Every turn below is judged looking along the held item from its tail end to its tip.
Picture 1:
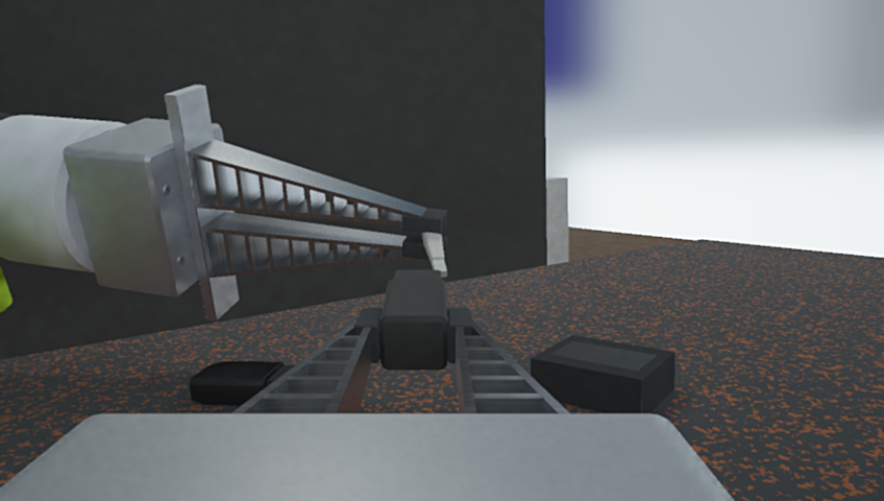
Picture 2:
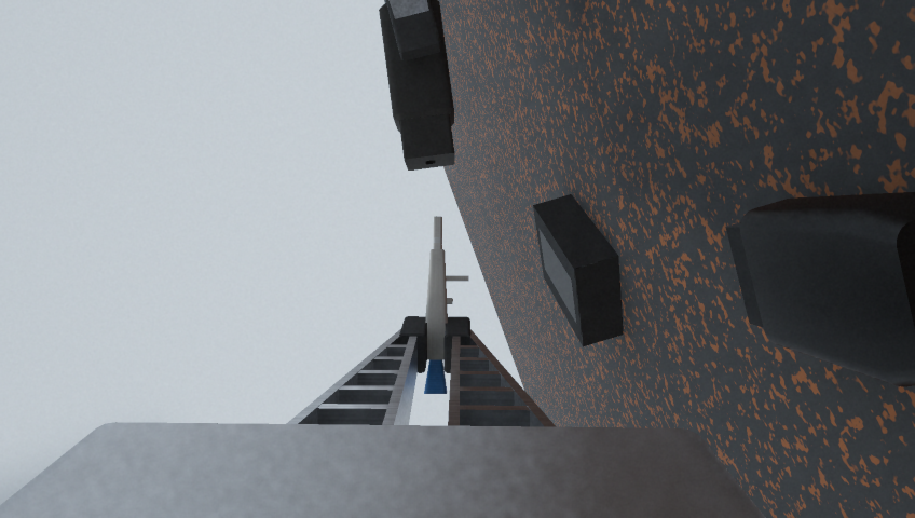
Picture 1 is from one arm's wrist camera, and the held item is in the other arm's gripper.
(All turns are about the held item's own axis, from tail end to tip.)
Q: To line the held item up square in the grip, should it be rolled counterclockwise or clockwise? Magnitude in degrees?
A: 0 degrees
